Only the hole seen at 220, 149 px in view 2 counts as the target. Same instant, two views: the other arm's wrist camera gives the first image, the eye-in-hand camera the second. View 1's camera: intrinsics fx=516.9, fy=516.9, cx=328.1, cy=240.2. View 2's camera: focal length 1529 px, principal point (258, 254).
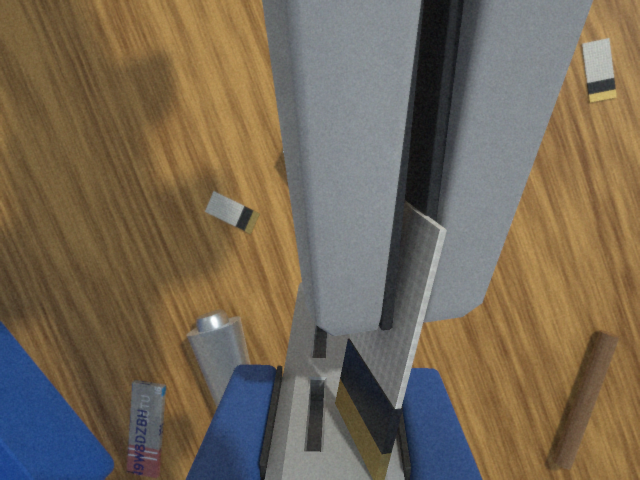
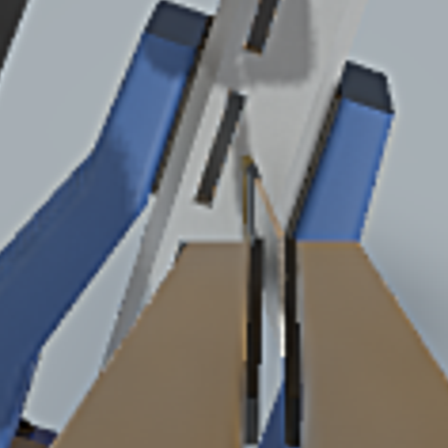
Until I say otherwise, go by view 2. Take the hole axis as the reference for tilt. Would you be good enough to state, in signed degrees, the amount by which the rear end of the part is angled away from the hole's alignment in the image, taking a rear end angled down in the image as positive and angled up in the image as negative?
+2.5°

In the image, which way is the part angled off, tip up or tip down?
Tip up

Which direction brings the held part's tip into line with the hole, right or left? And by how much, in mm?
Left, 3.3 mm

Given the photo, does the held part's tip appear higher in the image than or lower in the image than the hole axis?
Lower

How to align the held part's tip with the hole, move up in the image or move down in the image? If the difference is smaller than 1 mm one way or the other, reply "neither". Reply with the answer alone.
Up

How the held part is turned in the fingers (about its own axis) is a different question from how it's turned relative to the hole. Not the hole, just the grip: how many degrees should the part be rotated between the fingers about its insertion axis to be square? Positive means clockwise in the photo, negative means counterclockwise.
2.0°

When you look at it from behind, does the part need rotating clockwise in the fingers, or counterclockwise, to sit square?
clockwise

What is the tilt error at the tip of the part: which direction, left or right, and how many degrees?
Left, 8.1°

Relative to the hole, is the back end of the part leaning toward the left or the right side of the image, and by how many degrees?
Toward the right side, 8.1 degrees

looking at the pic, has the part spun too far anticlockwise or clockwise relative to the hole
anticlockwise

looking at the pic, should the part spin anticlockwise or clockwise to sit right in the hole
clockwise

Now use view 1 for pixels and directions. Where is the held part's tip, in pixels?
(357, 438)

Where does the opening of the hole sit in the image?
(315, 410)

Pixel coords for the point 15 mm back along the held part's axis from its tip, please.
(381, 332)

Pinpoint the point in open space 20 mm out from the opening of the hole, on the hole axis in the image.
(315, 272)

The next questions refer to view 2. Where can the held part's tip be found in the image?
(248, 207)

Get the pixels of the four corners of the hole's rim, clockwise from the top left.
(230, 91), (246, 96), (210, 205), (194, 200)

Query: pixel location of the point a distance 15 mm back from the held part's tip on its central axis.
(264, 248)

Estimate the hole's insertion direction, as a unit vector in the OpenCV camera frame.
[0.02, -0.29, 0.96]

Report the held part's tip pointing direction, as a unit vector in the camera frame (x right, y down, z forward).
[-0.12, -0.33, 0.93]

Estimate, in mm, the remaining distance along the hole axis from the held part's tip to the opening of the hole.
0.5 mm

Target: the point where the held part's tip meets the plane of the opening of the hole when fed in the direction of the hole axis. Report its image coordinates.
(248, 206)

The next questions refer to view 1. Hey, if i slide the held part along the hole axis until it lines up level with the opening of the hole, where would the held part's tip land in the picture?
(357, 442)
